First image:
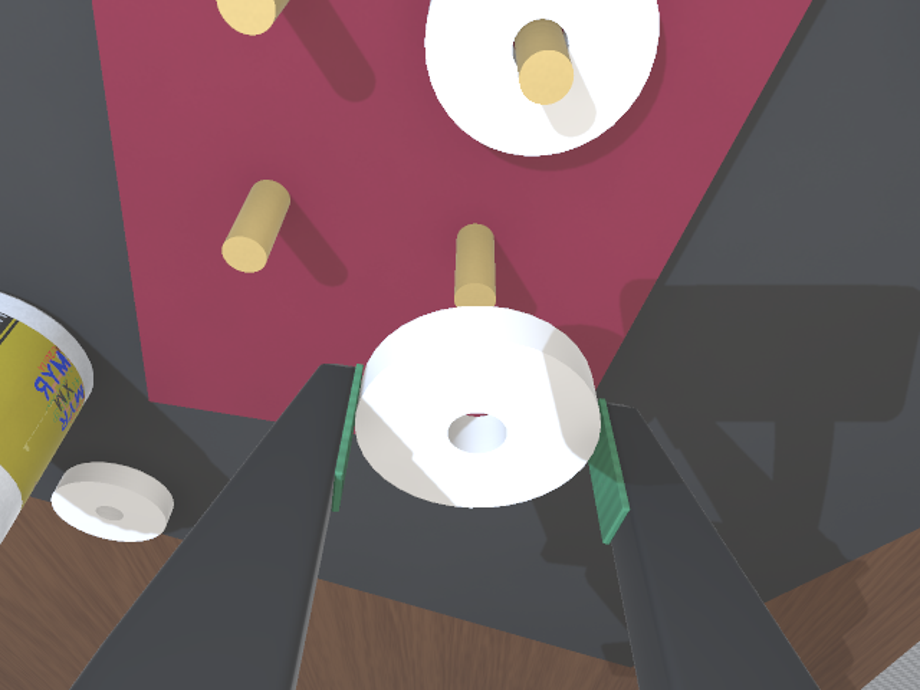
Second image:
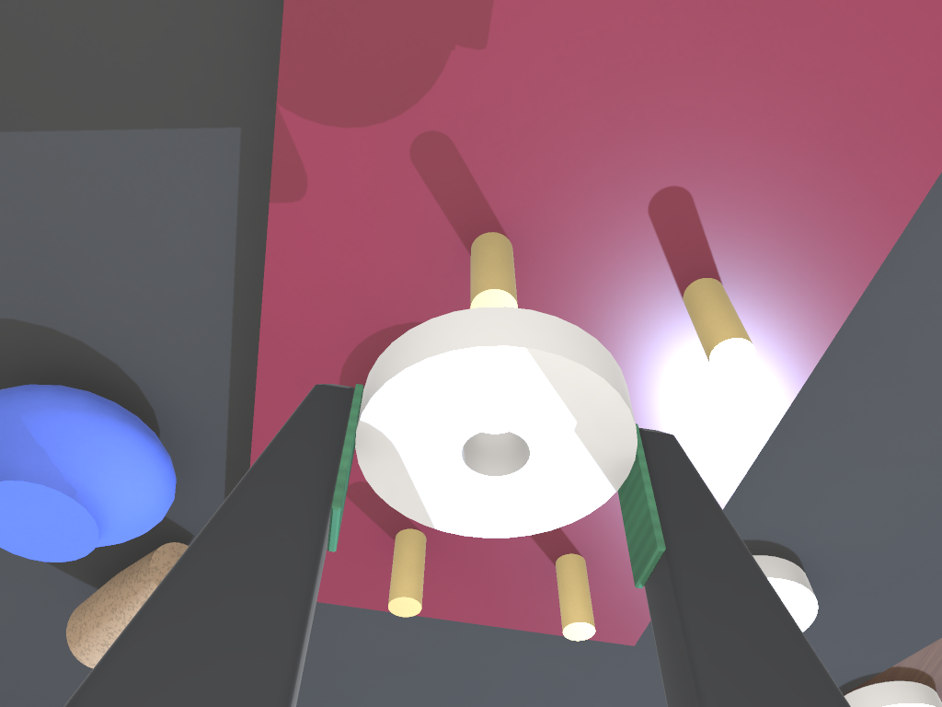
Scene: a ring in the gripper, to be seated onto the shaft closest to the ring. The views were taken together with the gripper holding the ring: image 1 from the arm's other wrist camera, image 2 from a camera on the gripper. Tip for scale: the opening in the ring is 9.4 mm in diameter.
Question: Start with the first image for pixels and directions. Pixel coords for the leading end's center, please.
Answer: (476, 397)
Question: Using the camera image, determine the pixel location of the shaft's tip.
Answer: (475, 299)
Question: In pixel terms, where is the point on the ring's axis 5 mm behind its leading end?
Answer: (477, 419)
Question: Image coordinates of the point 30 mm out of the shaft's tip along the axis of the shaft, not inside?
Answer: (474, 416)
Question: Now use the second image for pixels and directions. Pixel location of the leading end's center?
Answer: (495, 411)
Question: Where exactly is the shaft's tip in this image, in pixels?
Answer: (494, 309)
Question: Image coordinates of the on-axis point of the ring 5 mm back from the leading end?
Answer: (495, 436)
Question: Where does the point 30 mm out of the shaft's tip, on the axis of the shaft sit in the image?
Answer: (498, 425)
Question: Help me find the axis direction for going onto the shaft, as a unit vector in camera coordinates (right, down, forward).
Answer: [0.00, -0.60, 0.80]
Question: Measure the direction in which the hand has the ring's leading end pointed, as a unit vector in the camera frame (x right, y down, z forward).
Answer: [0.01, -0.64, 0.77]
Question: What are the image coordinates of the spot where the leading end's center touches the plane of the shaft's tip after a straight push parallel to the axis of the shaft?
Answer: (491, 312)
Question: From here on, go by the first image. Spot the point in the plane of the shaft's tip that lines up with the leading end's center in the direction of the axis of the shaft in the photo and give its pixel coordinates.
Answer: (477, 297)
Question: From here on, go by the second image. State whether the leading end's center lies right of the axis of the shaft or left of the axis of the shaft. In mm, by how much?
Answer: left, 0.4 mm
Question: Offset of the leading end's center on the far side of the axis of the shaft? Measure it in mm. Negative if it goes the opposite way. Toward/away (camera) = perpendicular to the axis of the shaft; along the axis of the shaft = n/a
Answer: 0.5
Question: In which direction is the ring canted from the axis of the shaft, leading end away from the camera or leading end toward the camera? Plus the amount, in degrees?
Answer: toward, 3°
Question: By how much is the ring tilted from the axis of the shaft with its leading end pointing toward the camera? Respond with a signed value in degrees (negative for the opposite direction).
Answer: 3
